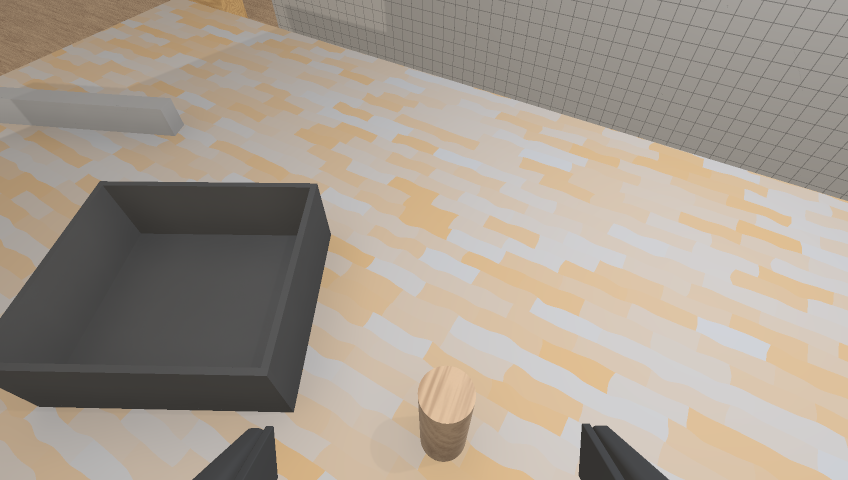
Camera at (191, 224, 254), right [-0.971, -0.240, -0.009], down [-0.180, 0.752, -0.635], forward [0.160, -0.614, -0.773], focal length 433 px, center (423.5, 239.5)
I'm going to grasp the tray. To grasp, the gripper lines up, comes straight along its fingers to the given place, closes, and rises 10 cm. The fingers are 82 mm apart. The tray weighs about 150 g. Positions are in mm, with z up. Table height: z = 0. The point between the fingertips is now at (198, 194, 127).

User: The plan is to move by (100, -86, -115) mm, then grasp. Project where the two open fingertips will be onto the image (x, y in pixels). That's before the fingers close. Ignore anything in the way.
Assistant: (242, 314) and (371, 312)

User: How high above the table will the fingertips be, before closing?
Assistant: 12 mm

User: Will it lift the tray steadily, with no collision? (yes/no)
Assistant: no

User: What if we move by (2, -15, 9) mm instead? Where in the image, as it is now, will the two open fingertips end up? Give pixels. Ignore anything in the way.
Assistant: (284, 382) and (580, 380)

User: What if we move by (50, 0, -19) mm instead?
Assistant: (150, 426) and (403, 424)

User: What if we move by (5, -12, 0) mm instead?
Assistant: (278, 402) and (560, 399)

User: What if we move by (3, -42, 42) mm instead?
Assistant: (293, 234) and (614, 230)
